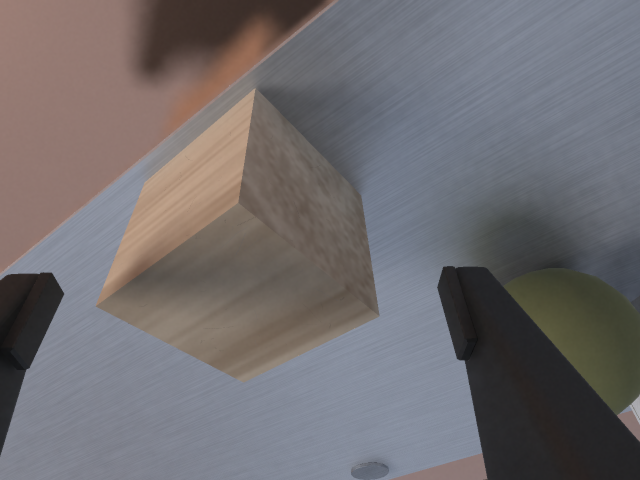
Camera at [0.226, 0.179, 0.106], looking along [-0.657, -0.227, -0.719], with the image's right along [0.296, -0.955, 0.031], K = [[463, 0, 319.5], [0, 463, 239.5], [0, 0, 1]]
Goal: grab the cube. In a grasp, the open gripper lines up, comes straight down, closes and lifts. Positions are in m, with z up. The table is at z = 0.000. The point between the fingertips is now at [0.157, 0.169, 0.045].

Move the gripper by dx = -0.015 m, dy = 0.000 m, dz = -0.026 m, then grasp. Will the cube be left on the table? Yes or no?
No
